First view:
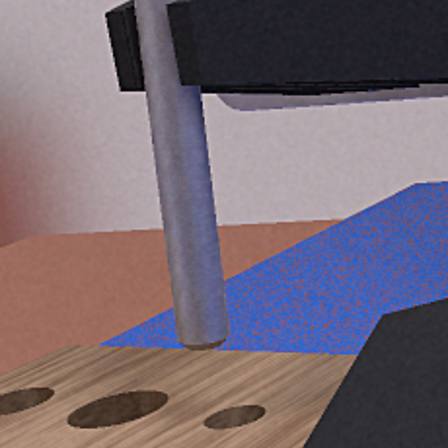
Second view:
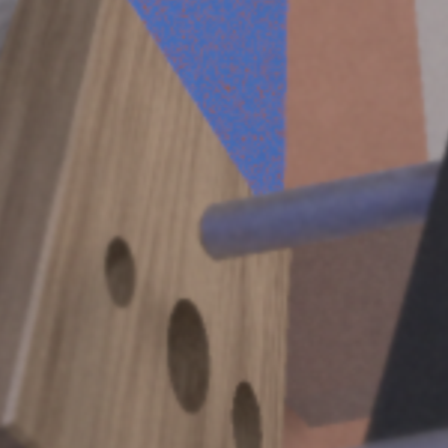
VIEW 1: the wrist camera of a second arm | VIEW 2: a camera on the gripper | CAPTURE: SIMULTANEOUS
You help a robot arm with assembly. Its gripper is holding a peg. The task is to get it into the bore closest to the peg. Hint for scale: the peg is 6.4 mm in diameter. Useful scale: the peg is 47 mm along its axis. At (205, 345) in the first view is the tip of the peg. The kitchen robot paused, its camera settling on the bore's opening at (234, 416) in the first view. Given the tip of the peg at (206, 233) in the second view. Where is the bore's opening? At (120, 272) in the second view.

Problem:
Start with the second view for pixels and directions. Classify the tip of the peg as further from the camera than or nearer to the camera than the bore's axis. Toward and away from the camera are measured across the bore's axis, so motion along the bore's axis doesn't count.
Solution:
further
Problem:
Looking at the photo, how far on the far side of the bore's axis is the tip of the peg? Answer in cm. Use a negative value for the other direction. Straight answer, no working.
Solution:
0.16
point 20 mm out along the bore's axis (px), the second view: (282, 238)
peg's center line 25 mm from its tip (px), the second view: (408, 195)
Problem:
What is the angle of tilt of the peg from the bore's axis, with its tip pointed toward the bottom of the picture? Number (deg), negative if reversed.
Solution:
-1
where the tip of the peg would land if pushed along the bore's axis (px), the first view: (220, 425)
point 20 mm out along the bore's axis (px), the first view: (205, 264)
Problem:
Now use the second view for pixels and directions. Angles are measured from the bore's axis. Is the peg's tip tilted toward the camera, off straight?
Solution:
No.
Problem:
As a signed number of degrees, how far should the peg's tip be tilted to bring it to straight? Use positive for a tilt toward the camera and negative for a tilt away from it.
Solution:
+4°
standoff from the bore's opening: 1.04 cm
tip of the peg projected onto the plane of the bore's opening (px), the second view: (124, 250)
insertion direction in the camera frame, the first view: [0.15, 0.97, 0.20]
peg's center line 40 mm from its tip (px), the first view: (164, 16)
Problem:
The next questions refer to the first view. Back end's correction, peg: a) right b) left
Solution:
b
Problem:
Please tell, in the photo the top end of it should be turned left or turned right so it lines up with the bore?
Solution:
left
